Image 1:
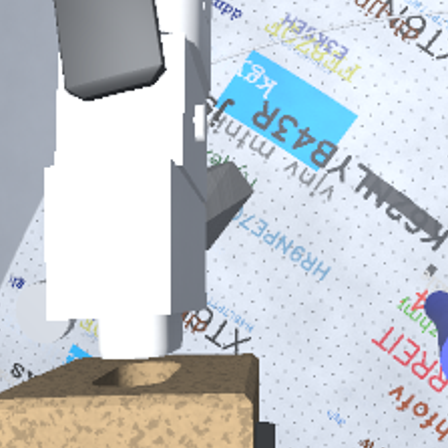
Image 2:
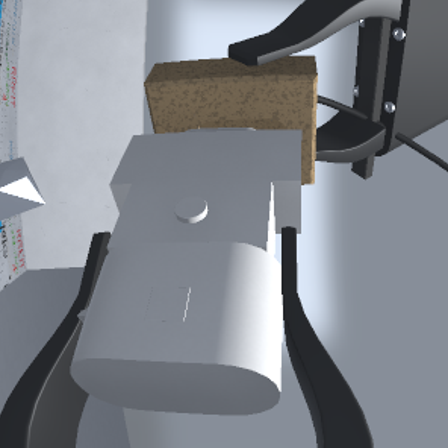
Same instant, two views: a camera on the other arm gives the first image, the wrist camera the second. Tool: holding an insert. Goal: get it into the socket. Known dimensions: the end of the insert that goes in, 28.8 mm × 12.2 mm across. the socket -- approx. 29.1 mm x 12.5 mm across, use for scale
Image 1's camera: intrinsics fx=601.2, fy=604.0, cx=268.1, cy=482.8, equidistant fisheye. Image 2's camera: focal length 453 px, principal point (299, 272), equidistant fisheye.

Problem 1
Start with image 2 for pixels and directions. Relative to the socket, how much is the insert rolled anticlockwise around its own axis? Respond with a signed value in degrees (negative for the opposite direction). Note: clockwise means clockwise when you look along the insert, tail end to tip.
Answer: 0

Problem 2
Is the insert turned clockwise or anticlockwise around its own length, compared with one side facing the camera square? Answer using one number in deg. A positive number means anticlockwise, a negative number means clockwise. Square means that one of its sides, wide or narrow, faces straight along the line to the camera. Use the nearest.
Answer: 17

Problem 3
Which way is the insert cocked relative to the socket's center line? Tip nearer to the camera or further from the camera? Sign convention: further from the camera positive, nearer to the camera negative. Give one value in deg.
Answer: -1
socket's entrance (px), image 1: (140, 372)
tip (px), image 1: (144, 351)
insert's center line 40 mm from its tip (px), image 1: (141, 139)
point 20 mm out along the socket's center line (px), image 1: (136, 258)
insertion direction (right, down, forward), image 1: [0.00, 0.95, 0.32]
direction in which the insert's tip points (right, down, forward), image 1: [0.01, 0.96, 0.29]
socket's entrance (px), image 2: (241, 136)
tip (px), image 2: (221, 143)
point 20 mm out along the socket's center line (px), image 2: (236, 175)
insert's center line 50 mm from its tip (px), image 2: (193, 267)
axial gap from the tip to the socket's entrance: 3.0 mm
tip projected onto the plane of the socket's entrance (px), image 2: (222, 138)
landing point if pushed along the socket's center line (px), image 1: (144, 367)
